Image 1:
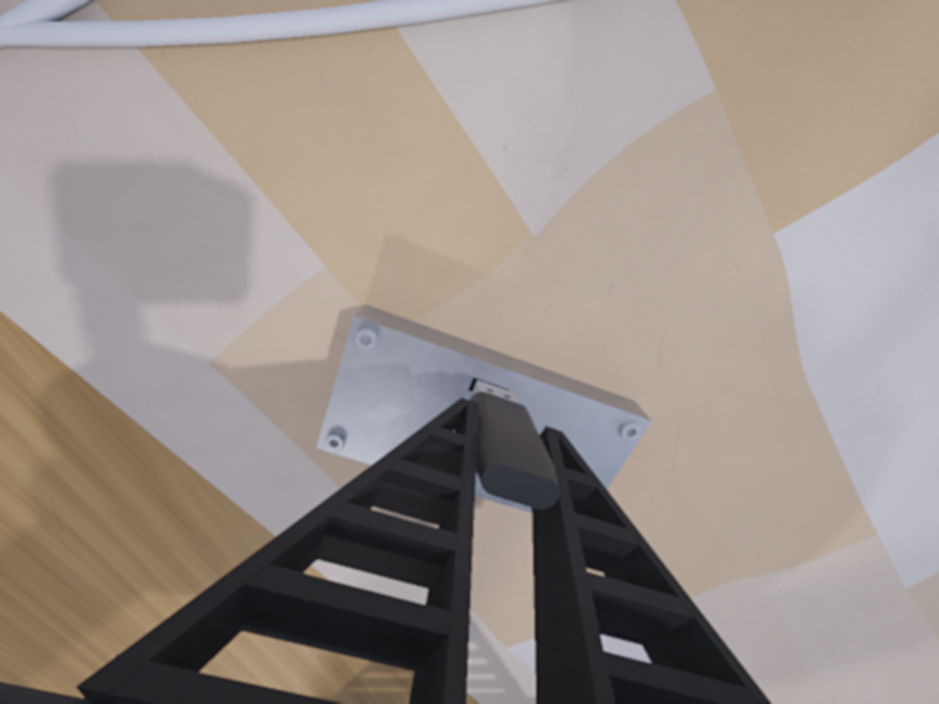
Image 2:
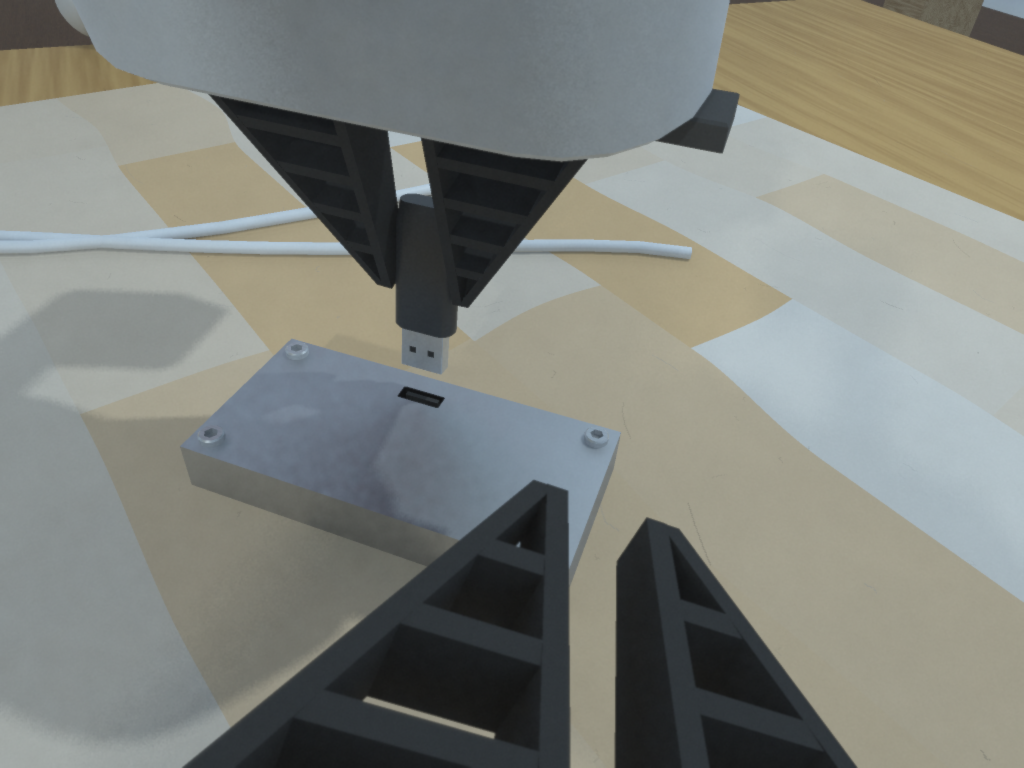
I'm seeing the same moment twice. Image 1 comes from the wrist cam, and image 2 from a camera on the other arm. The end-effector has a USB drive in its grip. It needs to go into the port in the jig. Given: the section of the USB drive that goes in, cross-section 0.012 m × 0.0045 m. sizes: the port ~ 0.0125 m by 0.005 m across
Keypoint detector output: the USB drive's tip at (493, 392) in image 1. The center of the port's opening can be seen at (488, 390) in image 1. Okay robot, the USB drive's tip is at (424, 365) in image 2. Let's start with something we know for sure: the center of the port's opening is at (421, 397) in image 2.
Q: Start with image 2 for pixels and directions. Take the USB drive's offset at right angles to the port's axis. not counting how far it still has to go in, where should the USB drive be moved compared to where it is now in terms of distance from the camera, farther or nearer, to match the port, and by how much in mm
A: nearer, 3.3 mm

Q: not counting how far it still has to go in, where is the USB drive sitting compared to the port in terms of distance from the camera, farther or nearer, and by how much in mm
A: farther, 3.3 mm

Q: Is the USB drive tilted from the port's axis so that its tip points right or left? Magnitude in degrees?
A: Left, 2 deg

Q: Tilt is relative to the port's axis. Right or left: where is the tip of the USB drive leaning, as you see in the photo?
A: left

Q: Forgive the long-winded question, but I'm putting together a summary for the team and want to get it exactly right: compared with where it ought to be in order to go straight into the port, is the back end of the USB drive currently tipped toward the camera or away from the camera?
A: Away

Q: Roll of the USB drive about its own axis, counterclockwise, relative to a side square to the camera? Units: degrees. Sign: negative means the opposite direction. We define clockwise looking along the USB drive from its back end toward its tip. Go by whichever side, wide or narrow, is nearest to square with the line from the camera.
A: -24

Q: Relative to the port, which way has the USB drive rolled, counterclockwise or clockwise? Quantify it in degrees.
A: 0 deg

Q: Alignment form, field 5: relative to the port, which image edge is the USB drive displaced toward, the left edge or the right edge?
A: Right edge
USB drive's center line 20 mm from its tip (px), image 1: (502, 422)
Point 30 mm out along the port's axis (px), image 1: (495, 445)
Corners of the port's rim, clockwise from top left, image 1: (473, 377), (509, 389), (503, 402), (467, 390)
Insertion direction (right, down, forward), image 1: [0.00, -0.37, 0.93]
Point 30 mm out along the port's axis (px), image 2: (418, 306)
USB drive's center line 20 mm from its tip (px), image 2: (426, 300)
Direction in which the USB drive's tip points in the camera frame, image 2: [-0.09, 0.83, 0.55]
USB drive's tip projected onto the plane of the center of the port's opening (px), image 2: (425, 389)
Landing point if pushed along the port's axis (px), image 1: (491, 380)

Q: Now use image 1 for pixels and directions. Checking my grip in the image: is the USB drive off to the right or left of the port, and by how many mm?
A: Right, 1.3 mm

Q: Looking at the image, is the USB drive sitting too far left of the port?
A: No
